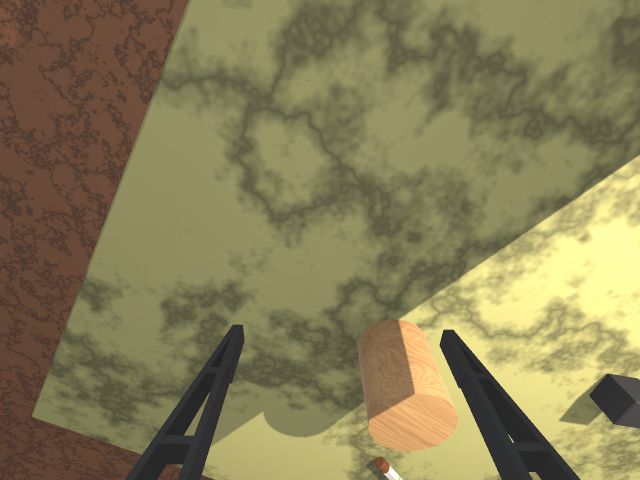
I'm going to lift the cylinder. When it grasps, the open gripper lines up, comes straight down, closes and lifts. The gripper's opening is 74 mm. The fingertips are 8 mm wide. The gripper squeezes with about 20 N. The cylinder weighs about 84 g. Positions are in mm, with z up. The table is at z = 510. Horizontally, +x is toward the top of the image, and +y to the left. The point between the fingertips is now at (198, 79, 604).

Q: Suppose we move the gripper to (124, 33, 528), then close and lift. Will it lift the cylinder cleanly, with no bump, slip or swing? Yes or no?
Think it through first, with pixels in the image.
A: Open fingertips: (346, 337) and (452, 340)
Their height above the table: 18 mm
Way in: clear.
The fingers overlap it by 45 mm from their tips.
They meet a corner or a slope.
That's too steep for friction to hold.
Answer: No

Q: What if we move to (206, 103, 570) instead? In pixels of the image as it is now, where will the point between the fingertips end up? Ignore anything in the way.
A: (288, 268)

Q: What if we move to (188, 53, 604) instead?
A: (409, 353)

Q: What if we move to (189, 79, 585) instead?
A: (339, 319)

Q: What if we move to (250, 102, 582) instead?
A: (281, 182)
